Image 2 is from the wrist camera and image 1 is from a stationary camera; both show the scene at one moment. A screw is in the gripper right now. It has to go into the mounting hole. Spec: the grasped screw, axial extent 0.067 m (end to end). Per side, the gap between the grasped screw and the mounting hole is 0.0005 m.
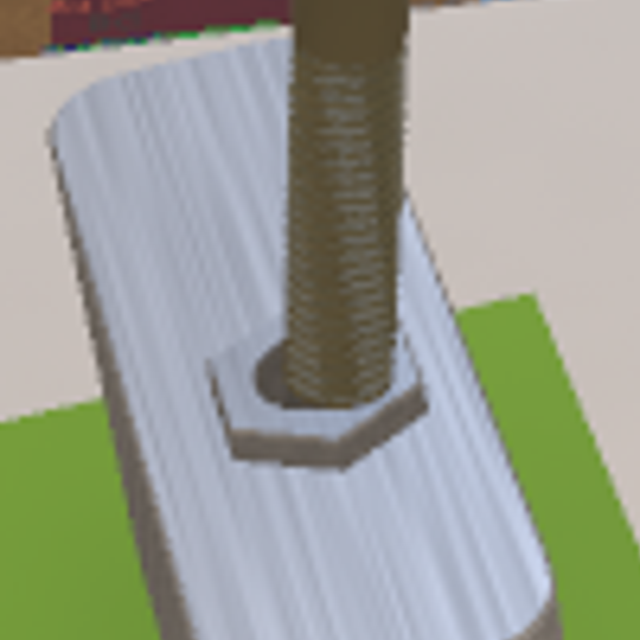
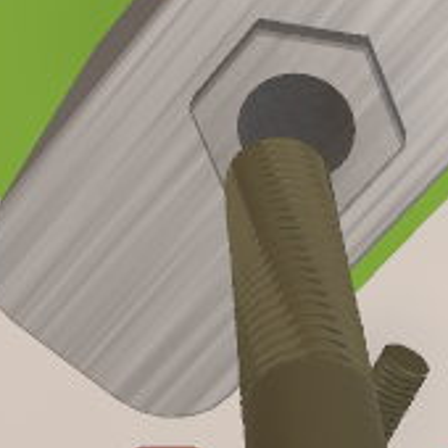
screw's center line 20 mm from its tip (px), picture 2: (293, 298)
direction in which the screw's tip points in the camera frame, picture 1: [-0.07, 0.84, 0.54]

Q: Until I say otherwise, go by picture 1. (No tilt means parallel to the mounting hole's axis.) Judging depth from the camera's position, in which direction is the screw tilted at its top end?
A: Away from the camera's position

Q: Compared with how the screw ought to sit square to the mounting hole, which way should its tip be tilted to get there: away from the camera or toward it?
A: Away from the camera
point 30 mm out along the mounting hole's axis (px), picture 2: (266, 275)
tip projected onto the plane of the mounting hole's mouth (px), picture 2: (278, 172)
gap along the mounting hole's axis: 2 mm
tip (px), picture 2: (277, 181)

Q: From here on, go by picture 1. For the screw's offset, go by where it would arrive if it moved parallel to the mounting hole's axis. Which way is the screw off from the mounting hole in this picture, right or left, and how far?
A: Right, 2 mm

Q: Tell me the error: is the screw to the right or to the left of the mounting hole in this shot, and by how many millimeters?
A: To the right, 2 millimeters
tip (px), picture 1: (338, 378)
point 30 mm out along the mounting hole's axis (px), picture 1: (265, 98)
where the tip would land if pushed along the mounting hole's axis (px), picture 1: (341, 397)

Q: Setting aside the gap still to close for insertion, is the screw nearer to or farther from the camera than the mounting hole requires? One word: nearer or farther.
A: nearer
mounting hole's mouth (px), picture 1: (314, 370)
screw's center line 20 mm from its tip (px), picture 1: (344, 187)
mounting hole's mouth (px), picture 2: (295, 128)

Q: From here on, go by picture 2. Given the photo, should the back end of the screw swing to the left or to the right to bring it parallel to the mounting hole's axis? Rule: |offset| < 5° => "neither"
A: left
